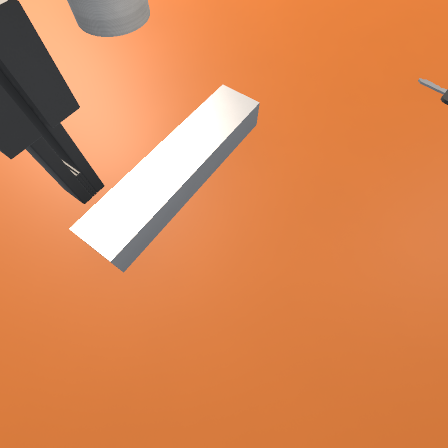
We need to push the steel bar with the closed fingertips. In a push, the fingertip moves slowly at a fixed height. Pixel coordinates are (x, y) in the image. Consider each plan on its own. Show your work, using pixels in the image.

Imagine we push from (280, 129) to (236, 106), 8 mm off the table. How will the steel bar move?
Center of mass: (178, 168)
Looking along the push, its line passes 80 mm right of the center of mass.
Pushing on the right turns it counterclockwise.
Answer: It slides, and turns counterclockwise by about 15° (seen from above).

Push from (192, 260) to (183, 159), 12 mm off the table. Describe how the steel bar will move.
Center of mass: (178, 168)
Looking along the push, its line passes 4 mm right of the center of mass.
That leaves almost no lever to turn it.
Answer: It slides along with almost no turn.

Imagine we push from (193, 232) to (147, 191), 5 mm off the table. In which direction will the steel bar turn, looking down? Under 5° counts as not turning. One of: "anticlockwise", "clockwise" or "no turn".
Center of mass: (178, 168)
Looking along the push, its line passes 27 mm left of the center of mass.
Pushing on the left turns it clockwise.
Answer: clockwise

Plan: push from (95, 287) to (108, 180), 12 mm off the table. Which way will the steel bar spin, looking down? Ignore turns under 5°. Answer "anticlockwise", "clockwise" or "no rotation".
Center of mass: (178, 168)
Looking along the push, its line passes 50 mm left of the center of mass.
Pushing on the left turns it clockwise.
Answer: clockwise

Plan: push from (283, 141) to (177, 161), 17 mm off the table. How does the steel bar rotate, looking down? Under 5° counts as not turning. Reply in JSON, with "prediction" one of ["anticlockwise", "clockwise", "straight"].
Center of mass: (178, 168)
Looking along the push, its line passes 1 mm right of the center of mass.
The fingertip meets that side 49° from head-on, so it slides along it, and the force ends up right of the center of mass.
That turns it counterclockwise.
Answer: {"prediction": "anticlockwise"}

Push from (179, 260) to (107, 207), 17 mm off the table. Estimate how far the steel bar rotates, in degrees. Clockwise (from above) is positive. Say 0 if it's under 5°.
Center of mass: (178, 168)
Looking along the push, its line passes 55 mm left of the center of mass.
Pushing on the left turns it clockwise.
Answer: 25

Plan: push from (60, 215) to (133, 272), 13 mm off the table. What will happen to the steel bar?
Center of mass: (178, 168)
Looking along the push, its line passes 76 mm right of the center of mass.
Pushing on the right turns it counterclockwise.
Answer: It slides, and turns counterclockwise by about 30° (seen from above).

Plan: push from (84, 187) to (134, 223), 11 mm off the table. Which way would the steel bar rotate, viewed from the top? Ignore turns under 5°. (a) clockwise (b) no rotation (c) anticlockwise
Center of mass: (178, 168)
Looking along the push, its line passes 52 mm right of the center of mass.
Pushing on the right turns it counterclockwise.
Answer: c
